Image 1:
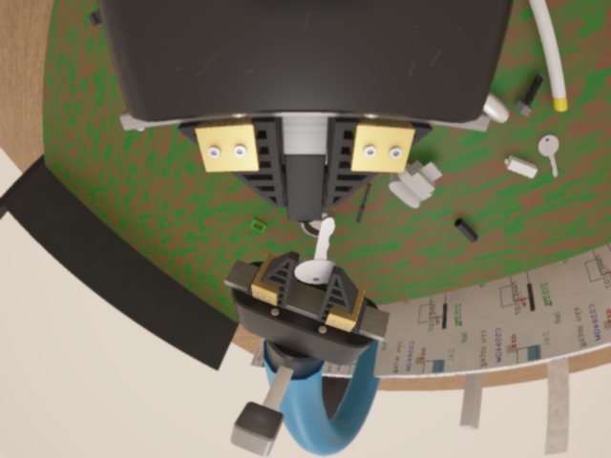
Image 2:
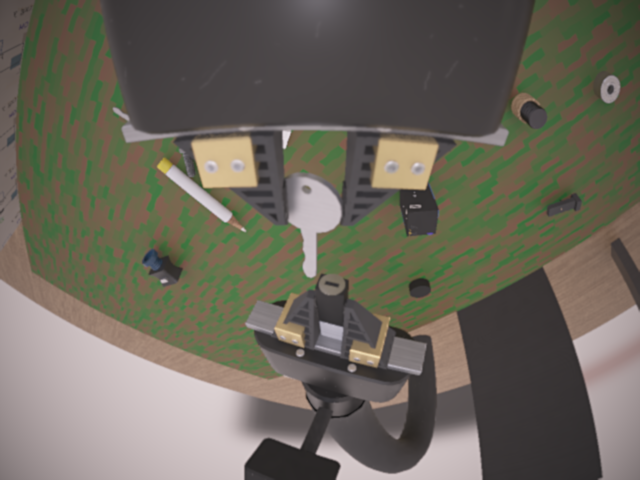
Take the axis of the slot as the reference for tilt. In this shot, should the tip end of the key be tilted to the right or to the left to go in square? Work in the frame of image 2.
It should be tilted to the right.
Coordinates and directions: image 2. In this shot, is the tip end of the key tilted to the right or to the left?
It's tilted to the left.
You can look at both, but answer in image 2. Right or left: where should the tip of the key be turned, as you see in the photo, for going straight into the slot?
right
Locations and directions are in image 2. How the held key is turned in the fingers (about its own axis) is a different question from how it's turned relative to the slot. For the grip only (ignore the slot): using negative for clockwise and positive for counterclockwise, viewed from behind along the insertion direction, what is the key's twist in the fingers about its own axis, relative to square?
-20°
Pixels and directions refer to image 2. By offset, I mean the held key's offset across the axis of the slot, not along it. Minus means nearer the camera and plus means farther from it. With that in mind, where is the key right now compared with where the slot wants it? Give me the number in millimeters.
+4.8 mm
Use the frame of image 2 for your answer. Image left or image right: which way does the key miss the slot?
Image left
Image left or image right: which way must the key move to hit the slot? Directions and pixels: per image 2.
Image right
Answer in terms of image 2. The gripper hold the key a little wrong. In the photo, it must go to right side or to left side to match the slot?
Right side
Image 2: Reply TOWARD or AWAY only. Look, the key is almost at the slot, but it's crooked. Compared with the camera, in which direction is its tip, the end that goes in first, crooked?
AWAY
